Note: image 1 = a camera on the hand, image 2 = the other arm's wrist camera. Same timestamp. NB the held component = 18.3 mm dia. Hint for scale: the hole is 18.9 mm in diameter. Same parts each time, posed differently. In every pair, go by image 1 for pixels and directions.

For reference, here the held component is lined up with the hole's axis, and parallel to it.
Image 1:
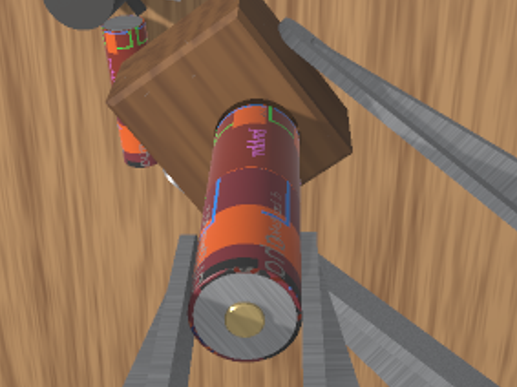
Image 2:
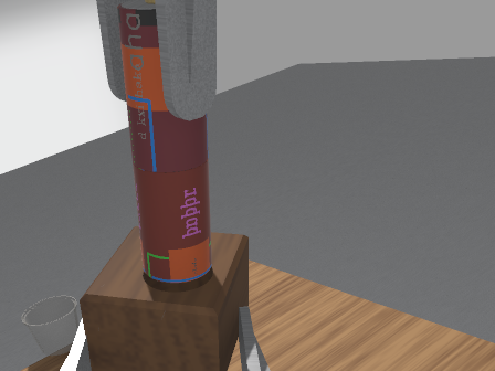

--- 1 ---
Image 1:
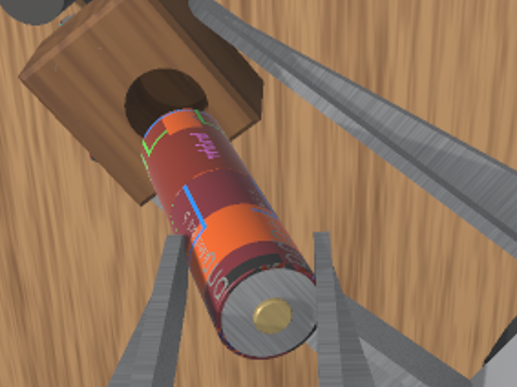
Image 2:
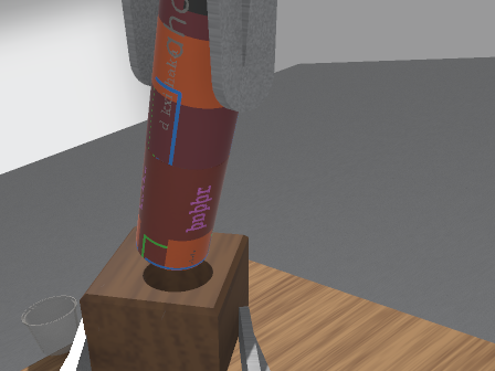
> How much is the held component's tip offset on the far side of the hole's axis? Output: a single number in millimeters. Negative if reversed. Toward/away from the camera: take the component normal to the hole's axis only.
3
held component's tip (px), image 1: (183, 147)
